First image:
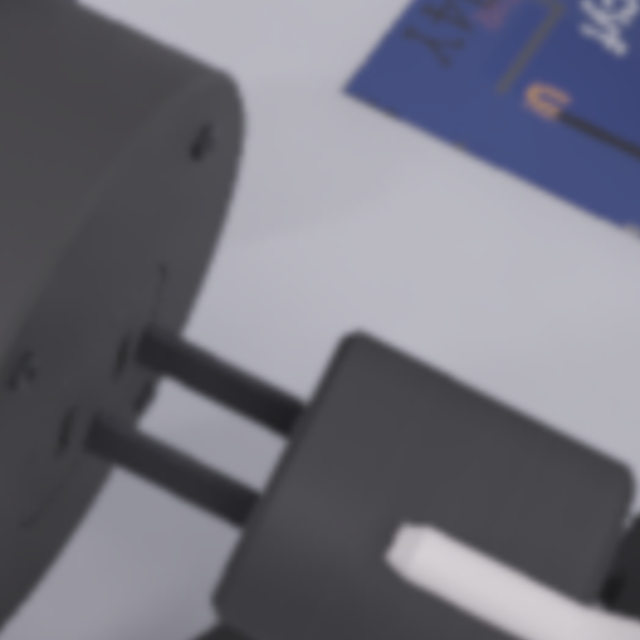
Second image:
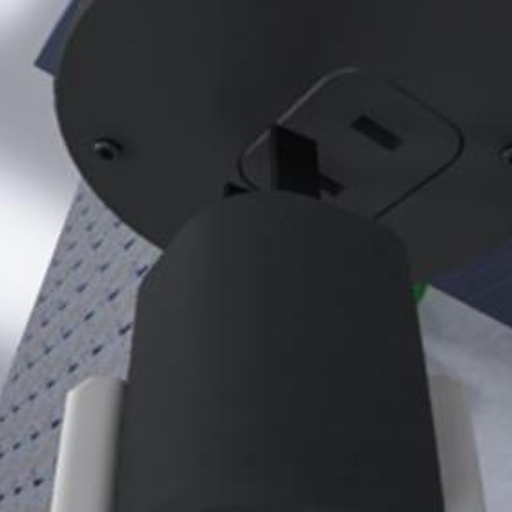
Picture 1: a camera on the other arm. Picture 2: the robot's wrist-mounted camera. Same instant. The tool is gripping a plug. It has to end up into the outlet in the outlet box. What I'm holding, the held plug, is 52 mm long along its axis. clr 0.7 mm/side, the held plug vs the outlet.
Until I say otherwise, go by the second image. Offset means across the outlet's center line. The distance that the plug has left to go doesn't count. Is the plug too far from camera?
No

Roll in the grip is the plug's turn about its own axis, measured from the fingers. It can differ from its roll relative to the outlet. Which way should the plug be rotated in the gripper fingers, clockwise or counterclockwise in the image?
Counterclockwise

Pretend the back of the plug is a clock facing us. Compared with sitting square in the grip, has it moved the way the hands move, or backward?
It has moved the way the hands move, 30°.

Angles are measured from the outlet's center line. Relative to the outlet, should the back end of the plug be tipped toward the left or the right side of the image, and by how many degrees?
Toward the left side, 8 degrees

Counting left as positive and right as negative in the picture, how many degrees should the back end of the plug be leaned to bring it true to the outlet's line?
8°

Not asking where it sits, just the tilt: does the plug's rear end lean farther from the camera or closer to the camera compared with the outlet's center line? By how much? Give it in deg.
1 degree closer

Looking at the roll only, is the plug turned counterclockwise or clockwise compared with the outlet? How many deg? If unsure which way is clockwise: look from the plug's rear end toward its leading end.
4 degrees counterclockwise

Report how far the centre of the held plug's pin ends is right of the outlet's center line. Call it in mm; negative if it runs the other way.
-10.8

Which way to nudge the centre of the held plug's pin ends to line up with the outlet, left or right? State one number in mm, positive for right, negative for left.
10.8
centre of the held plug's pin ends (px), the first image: [115, 383]
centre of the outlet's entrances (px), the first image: [93, 395]
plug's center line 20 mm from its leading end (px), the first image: [286, 472]
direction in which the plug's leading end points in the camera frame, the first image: [-0.88, -0.44, 0.19]
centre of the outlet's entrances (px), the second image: [348, 158]
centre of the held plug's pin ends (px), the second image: [268, 163]
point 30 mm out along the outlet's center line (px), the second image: [332, 346]
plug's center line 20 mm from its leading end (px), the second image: [270, 285]
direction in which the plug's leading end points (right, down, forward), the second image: [0.00, -0.67, 0.74]
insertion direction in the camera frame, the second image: [0.13, -0.68, 0.72]
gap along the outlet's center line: 3.9 mm
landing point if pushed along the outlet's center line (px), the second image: [271, 142]
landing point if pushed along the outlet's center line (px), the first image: [83, 367]
